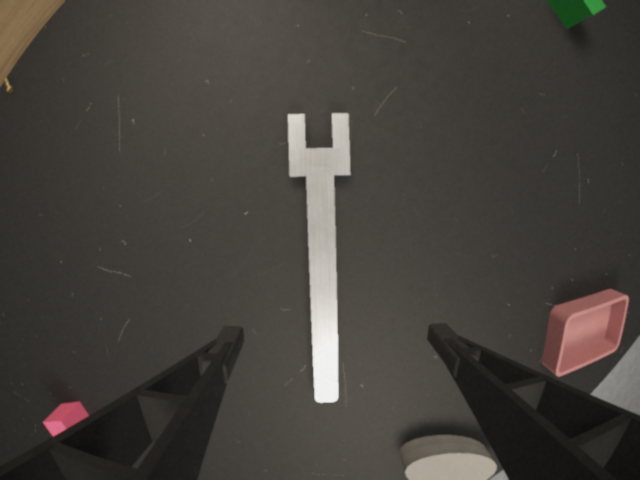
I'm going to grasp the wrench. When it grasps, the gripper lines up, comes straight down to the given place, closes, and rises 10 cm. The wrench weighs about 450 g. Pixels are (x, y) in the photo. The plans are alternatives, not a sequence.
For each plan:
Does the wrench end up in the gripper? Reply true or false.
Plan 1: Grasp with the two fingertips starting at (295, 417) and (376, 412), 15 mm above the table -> false
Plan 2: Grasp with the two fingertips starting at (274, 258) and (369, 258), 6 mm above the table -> true
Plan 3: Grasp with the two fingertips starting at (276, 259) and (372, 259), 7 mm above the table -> true
